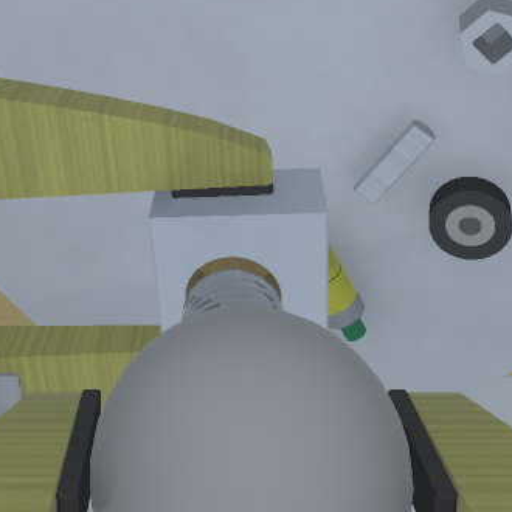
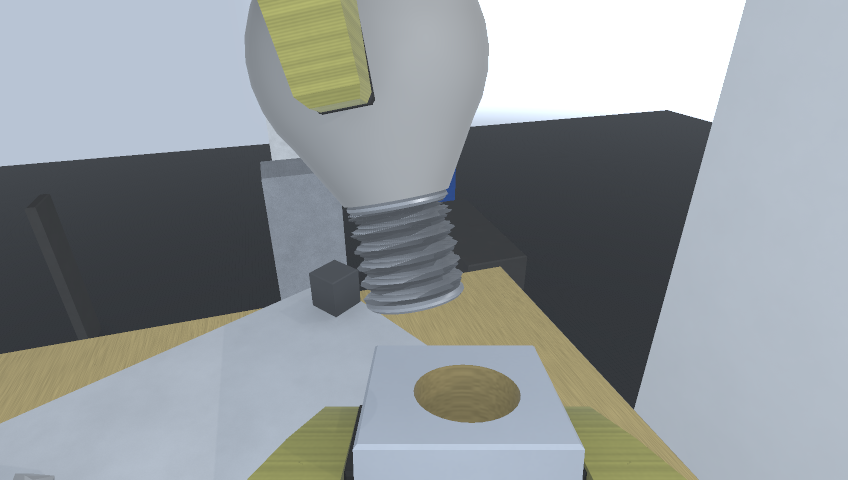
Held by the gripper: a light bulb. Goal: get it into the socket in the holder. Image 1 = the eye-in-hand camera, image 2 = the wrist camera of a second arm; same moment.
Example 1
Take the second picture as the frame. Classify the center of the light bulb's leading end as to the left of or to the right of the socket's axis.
left
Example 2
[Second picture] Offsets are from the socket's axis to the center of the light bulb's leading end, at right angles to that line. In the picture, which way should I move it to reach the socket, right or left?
right
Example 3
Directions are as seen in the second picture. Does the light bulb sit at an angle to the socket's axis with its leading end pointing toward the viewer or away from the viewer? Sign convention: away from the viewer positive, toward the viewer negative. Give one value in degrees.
-4
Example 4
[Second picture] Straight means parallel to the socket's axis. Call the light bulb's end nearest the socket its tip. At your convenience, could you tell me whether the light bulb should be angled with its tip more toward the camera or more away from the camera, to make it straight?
Away
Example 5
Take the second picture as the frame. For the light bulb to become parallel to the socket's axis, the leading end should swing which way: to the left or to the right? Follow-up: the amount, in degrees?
left, 11°
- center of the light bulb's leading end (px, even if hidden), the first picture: (231, 314)
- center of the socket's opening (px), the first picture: (233, 297)
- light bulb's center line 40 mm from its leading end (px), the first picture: (249, 477)
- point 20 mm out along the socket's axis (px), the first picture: (230, 370)
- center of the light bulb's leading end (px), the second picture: (415, 298)
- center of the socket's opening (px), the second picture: (466, 390)
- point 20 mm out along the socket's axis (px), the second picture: (469, 280)
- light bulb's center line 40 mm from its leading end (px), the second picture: (368, 49)
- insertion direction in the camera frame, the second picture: [0.00, 0.97, 0.24]
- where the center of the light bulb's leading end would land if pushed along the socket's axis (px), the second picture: (416, 388)
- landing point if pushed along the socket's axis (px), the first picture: (233, 258)
